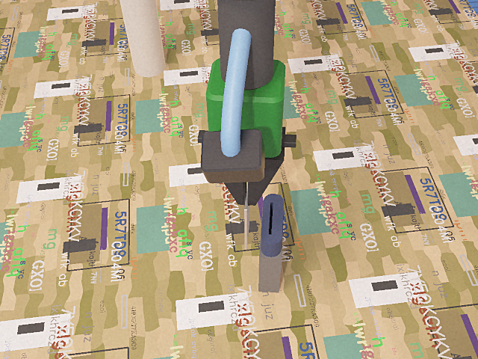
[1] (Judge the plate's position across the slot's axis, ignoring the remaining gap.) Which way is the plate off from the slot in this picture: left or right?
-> left
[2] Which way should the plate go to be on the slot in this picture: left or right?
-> right
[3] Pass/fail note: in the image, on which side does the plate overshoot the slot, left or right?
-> Left
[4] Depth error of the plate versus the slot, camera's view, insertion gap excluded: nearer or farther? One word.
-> nearer
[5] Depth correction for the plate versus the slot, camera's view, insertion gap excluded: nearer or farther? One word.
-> farther
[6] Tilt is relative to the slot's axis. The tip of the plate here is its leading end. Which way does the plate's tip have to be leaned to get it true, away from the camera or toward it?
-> Away
